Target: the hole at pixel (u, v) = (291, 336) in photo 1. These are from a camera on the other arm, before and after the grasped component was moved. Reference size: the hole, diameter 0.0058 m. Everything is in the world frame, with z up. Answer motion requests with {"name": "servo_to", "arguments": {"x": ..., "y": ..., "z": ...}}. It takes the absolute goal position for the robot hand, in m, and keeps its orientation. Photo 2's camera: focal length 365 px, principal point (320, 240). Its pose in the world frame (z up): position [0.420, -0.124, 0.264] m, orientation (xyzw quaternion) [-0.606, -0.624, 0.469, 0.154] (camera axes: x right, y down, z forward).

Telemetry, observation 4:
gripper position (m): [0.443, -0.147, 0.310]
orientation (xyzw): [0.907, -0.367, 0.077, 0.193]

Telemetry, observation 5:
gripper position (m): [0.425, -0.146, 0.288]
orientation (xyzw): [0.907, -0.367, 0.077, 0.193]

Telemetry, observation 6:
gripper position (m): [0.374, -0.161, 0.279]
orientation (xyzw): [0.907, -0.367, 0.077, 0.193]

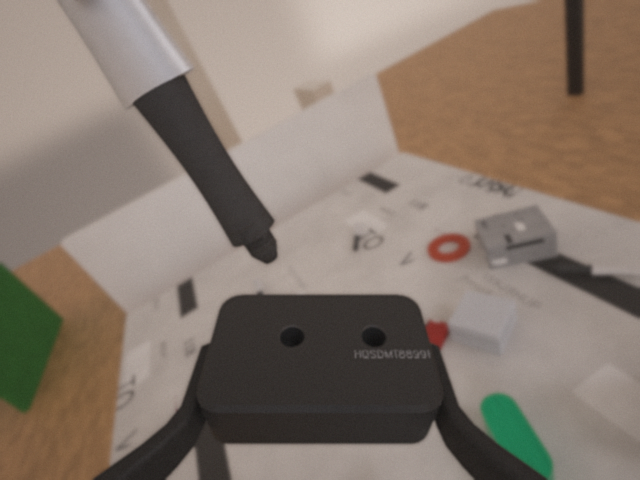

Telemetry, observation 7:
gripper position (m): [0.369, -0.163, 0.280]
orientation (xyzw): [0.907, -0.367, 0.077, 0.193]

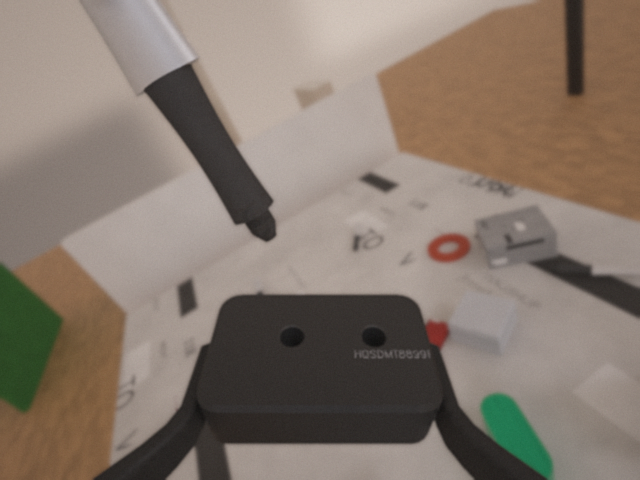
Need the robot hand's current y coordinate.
-0.163
